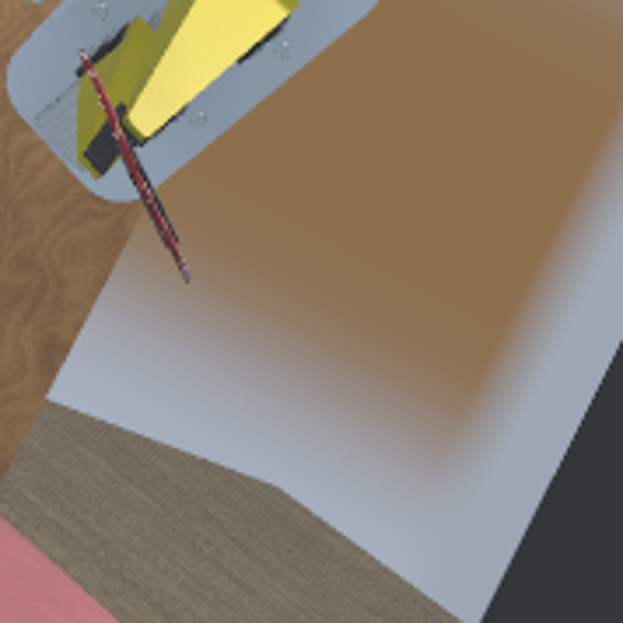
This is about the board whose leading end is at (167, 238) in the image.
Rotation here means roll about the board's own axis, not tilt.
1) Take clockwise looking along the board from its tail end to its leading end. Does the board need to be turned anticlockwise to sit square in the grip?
no
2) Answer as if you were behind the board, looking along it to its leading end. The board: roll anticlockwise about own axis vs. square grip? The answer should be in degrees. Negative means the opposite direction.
25
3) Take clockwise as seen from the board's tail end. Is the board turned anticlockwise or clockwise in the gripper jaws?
anticlockwise
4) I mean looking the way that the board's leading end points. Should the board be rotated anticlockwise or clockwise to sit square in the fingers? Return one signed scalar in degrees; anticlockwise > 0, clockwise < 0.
-25
